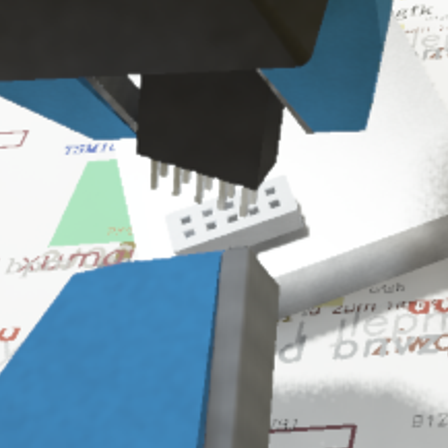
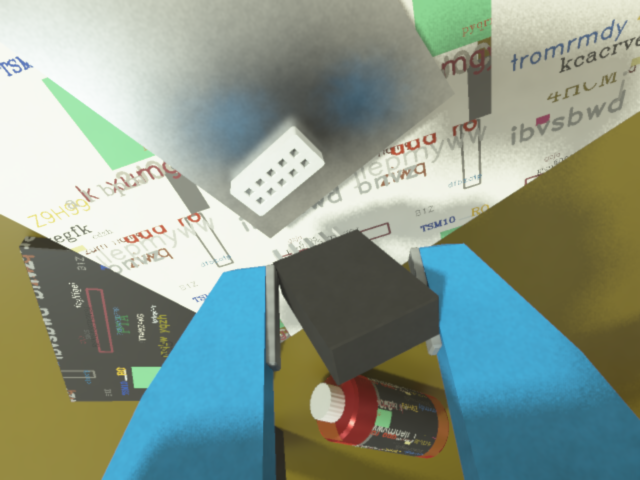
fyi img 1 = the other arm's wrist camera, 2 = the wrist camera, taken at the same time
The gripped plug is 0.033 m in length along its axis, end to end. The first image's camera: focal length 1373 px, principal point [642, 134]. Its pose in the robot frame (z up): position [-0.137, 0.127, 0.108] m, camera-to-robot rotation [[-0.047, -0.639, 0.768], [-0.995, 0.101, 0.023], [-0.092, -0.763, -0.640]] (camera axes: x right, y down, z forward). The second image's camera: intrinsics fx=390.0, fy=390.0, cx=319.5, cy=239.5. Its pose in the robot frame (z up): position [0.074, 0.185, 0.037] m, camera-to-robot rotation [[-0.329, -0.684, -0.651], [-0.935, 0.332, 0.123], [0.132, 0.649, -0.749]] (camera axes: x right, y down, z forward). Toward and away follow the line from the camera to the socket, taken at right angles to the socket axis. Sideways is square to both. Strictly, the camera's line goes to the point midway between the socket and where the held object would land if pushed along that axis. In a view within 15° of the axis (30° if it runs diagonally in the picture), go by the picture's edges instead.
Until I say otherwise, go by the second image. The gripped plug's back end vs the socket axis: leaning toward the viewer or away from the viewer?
Toward

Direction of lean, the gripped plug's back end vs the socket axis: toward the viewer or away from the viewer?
Toward

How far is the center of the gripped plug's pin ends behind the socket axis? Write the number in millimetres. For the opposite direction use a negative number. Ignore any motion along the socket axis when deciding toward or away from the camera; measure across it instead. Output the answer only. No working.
10

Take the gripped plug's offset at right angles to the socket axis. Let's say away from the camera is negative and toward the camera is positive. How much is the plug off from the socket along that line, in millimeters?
-10 mm

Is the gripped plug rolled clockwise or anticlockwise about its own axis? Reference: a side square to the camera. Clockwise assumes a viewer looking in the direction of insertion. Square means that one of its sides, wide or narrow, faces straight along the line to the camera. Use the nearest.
Clockwise

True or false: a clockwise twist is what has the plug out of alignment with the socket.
True

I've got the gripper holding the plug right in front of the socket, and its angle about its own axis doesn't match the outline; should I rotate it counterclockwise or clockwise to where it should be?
Rotate it 33.3° counterclockwise.

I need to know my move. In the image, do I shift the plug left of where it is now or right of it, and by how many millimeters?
Left of it, 5 mm

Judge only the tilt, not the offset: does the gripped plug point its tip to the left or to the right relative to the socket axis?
Left

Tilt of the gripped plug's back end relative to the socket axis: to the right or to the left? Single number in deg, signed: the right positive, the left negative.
17.2
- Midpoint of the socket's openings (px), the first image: [230, 211]
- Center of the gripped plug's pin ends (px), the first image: [203, 195]
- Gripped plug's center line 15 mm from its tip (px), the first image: [211, 113]
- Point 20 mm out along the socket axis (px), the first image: [193, 117]
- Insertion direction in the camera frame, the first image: [0.09, 0.76, 0.64]
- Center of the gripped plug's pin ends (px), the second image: [306, 246]
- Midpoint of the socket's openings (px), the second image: [277, 178]
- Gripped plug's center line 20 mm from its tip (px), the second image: [350, 296]
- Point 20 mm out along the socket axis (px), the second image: [282, 235]
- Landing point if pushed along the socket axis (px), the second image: [301, 210]
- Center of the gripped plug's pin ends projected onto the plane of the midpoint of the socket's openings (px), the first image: [228, 257]
